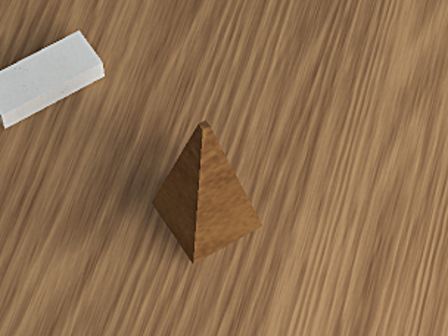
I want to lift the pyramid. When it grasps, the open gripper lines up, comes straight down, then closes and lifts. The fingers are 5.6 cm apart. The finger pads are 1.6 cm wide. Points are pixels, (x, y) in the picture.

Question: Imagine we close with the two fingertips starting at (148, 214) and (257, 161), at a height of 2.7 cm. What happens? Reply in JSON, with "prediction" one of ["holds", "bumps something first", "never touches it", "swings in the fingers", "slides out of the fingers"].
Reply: {"prediction": "holds"}
